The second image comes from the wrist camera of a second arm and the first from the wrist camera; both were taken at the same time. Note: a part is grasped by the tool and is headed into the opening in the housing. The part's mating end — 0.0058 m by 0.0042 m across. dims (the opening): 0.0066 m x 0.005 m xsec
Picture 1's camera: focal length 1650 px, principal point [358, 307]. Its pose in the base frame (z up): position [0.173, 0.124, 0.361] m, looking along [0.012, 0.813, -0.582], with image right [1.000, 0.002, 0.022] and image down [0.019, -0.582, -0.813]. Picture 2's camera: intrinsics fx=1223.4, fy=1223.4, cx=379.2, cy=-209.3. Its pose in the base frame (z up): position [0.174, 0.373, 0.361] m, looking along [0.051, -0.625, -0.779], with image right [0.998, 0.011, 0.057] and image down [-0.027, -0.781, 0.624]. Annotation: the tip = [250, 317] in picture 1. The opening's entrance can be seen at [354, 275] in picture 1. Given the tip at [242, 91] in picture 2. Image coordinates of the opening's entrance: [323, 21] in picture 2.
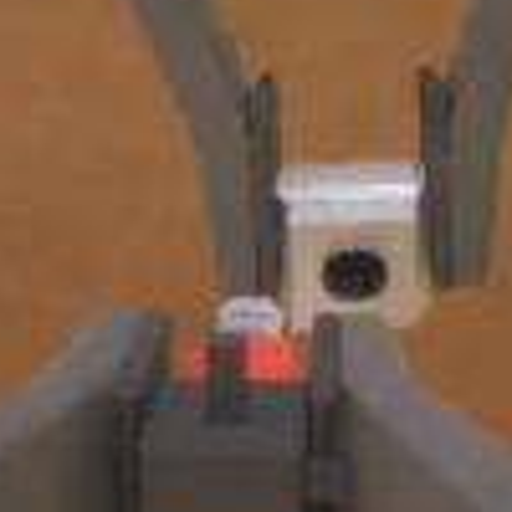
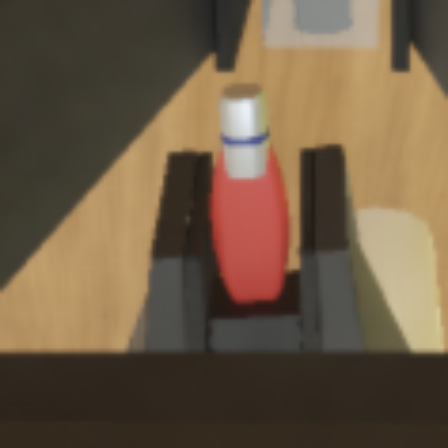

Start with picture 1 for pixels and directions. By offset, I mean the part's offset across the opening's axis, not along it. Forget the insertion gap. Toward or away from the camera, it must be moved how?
Toward the camera
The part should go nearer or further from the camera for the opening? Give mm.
Nearer, 2.4 mm.
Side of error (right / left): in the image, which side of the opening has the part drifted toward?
Left
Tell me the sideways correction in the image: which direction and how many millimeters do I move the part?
Right, 9.8 mm
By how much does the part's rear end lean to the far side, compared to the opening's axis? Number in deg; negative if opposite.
0
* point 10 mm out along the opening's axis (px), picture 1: [355, 303]
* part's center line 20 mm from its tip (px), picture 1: [240, 384]
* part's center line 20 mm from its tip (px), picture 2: [251, 228]
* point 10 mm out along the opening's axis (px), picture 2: [325, 95]
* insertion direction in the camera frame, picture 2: [-0.01, -0.94, -0.33]
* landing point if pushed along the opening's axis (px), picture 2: [238, 18]
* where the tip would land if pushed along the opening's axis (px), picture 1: [256, 289]
